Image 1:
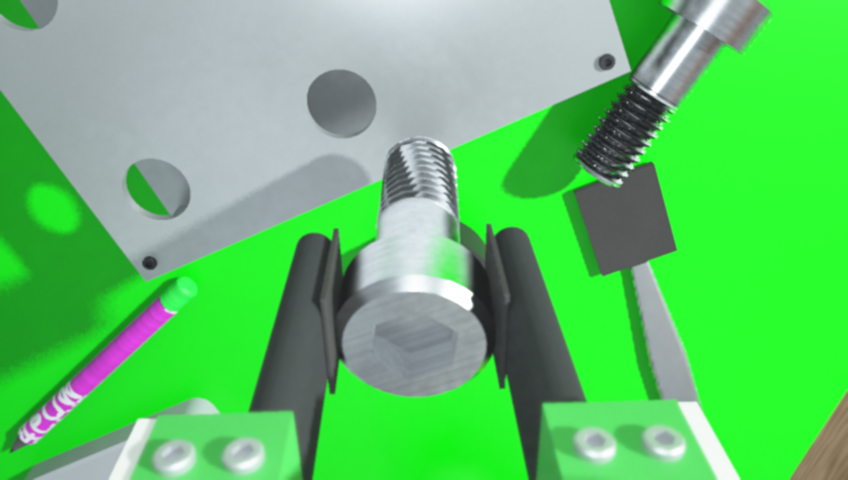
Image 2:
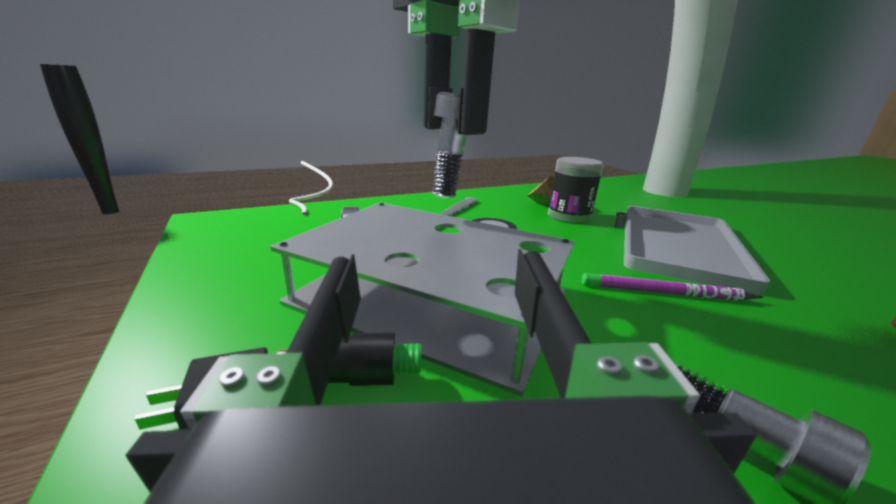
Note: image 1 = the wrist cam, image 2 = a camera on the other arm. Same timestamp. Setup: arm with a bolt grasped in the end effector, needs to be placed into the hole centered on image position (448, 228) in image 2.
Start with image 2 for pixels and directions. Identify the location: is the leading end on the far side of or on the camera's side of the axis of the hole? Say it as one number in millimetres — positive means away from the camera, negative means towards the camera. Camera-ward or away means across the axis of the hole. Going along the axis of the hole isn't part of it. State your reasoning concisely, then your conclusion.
Image 2: leading end at (443, 194), hole at (448, 228)
Image 1: leading end at (419, 167), hole at (341, 104)
Let g be the gap along the axis, d the offset away from image 2's camera, and s the offset to the right in image 2
s ≈ -5.0 mm
In image 2 it looks 25.6 mm out along the axis: 0.94 g + 0.34 d = 25.6
In image 1 it looks 24.9 mm across the axis (right is positive): 0.92 d - 0.39 s = 24.9
Solving: g = 18.2 mm, d = 24.9 mm
Answer: 24.9
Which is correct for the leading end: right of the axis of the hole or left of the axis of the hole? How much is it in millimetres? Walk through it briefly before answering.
Leading end at (443, 194), hole at (448, 228)
Gap along the axis ≈ 18.2 mm
Pushed straight in, it lands at (442, 217)
Its miss has a component of 6.6 px left
Scale that way ≈ 1.32 px/mm
Offset = 6.6 / 1.32 = 5.0 mm
Answer: Left, 5.0 mm
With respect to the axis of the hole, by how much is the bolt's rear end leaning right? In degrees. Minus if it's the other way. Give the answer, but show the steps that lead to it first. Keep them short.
Leading end at (443, 194)
50 mm back along its center line: (454, 126)
If it were straight, that would be at (446, 125)
The difference has a component of 7.8 px right
At about 1.4 px/mm, that's 7.8 / 1.4 = 5.6 mm
Its rear end leans asin(5.6 / 50) = 6° that way, so its leading end points left
Answer: 6
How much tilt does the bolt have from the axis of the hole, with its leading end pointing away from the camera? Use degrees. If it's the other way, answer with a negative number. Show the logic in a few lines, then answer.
If it were straight, the bolt would be seen about 75° from end-on
It's seen about 78° from end-on
Its rear end leans 78 - 75 = 3° away from the camera, so its leading end points towards the camera
Answer: -3
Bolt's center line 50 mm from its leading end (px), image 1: (416, 280)
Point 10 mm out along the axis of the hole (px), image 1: (338, 115)
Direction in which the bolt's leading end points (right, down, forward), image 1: [0.02, -0.57, 0.82]
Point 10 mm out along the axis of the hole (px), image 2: (449, 215)
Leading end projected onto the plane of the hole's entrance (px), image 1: (418, 144)
